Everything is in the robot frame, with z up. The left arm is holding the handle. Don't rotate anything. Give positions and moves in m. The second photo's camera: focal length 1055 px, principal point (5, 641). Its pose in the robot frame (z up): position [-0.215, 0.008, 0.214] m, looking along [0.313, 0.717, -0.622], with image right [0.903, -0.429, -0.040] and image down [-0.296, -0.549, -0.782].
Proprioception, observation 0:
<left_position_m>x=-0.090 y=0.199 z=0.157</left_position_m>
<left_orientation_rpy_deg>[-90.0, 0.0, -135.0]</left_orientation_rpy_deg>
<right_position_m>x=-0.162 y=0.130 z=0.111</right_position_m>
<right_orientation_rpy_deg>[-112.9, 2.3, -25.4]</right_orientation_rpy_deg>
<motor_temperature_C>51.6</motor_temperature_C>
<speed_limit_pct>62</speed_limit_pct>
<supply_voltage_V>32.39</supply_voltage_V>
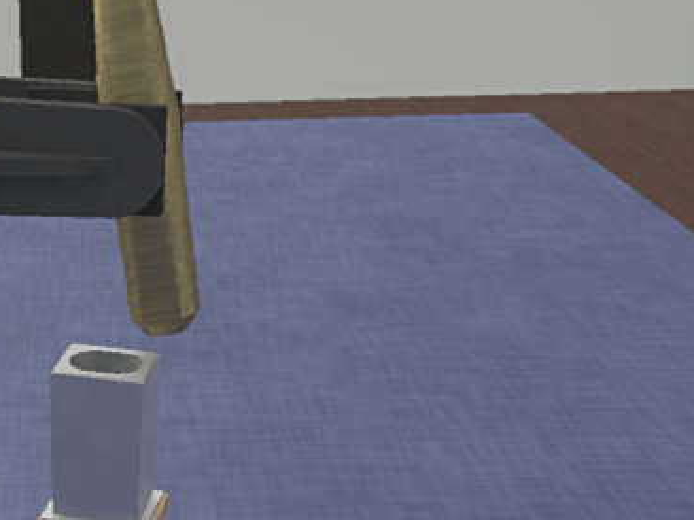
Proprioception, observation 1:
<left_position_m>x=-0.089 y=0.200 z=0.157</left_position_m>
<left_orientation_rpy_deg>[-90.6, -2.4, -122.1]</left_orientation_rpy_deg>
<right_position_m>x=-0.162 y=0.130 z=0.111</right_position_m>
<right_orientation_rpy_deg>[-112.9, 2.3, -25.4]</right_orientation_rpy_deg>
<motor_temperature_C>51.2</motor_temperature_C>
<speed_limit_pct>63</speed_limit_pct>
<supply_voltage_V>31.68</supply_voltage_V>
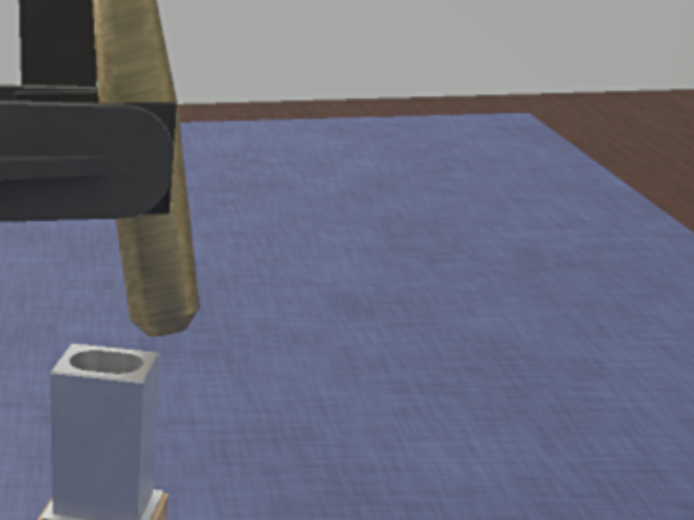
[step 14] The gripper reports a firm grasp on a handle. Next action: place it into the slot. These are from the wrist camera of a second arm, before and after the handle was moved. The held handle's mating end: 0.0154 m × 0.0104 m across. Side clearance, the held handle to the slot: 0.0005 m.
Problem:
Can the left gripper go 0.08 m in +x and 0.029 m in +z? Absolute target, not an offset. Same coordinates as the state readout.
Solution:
x=-0.009 y=0.200 z=0.186
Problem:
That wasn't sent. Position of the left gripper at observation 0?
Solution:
x=-0.090 y=0.199 z=0.157
